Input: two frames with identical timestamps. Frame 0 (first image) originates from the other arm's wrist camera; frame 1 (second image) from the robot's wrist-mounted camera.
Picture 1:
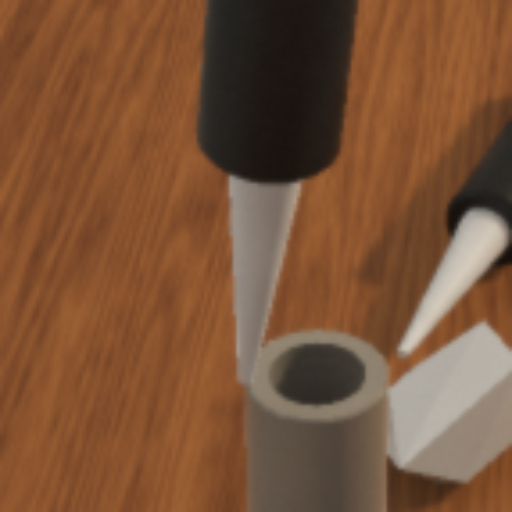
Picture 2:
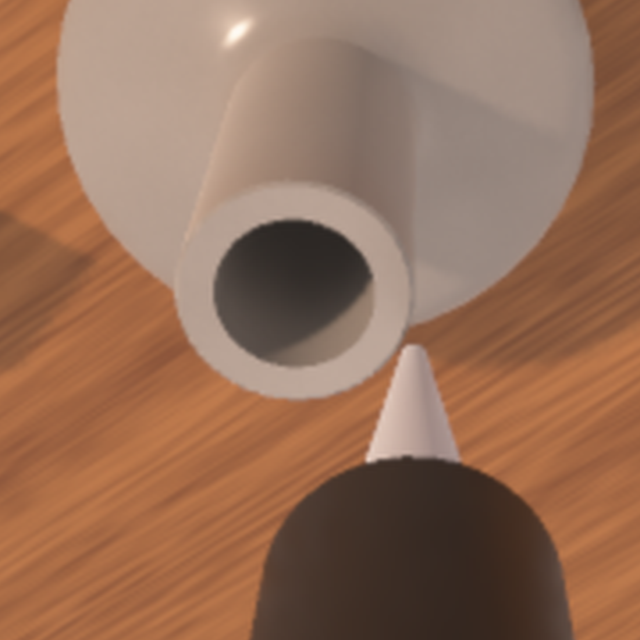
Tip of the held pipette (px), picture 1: (245, 379)
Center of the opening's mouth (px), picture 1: (317, 373)
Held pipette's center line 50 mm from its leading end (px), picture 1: (272, 108)
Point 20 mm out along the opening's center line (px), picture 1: (317, 266)
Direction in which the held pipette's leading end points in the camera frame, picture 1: [-0.16, 0.79, 0.59]
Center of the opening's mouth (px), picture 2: (294, 294)
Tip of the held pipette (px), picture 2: (413, 355)
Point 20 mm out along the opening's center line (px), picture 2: (277, 400)
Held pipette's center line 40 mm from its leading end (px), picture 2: (412, 561)
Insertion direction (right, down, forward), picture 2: [0.00, -0.35, 0.94]
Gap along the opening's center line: 3.3 mm
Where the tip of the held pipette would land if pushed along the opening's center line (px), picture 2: (414, 339)
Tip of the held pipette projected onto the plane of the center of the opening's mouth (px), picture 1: (246, 396)

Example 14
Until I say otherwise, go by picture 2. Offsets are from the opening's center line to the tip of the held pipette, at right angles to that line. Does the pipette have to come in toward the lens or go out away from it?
in

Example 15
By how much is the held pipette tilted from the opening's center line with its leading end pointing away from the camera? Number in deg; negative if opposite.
+6.6

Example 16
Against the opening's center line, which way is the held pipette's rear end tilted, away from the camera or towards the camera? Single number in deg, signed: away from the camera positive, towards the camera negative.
-6.6

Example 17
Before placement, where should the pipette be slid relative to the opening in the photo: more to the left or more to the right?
It should be slid more to the left.

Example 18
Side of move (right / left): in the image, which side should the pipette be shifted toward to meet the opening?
Left

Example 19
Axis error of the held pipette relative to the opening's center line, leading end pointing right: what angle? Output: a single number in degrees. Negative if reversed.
+0.5
